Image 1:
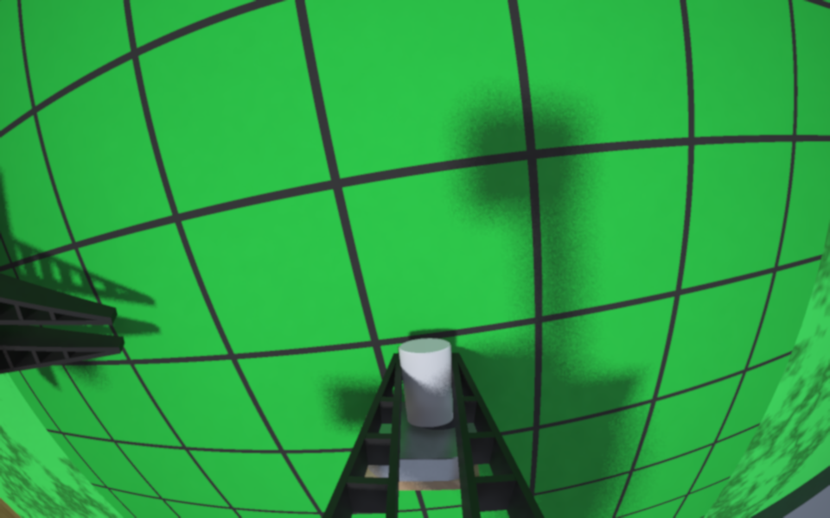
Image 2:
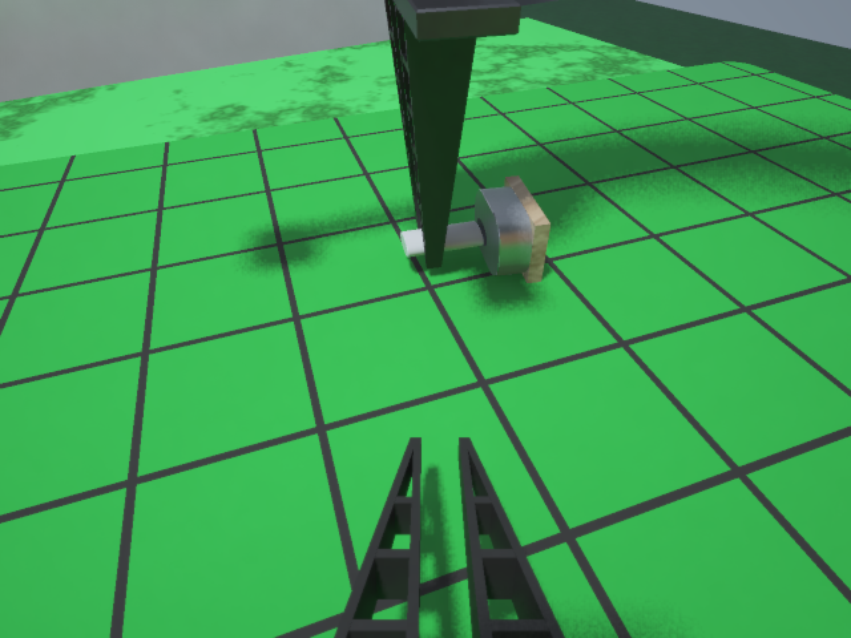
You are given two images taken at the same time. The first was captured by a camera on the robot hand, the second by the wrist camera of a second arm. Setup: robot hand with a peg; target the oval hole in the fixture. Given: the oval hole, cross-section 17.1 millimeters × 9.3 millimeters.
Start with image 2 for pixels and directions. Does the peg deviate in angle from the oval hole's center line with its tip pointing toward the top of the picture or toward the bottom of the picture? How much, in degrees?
Up, 2°

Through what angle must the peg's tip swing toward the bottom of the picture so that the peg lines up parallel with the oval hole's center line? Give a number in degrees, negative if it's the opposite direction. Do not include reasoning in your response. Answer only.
2

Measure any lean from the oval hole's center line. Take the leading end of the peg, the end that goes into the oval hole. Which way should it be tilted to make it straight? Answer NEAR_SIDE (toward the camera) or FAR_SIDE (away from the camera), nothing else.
NEAR_SIDE

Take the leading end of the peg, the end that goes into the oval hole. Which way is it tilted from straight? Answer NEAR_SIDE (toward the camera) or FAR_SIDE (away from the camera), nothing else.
FAR_SIDE

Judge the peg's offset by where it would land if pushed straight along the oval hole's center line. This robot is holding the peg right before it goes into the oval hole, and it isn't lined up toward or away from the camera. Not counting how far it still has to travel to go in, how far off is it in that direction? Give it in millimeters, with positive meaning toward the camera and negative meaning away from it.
+3.5 mm

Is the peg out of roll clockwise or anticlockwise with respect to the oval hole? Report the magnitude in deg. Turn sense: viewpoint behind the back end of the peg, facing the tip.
0°

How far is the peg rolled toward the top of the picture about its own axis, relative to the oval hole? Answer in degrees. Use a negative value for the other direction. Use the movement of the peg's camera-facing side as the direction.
0
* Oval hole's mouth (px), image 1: (438, 420)
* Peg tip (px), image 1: (430, 419)
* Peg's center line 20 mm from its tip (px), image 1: (427, 376)
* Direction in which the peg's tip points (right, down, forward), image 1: [0.07, 0.91, 0.42]
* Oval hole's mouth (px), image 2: (481, 231)
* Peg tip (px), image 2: (478, 232)
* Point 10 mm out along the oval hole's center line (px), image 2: (459, 234)
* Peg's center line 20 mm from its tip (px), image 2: (432, 240)
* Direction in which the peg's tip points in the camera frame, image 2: [0.97, -0.18, 0.16]
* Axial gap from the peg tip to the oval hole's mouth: 2.4 mm
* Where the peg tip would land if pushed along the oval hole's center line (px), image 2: (483, 232)
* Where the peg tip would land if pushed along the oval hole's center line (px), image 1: (430, 424)
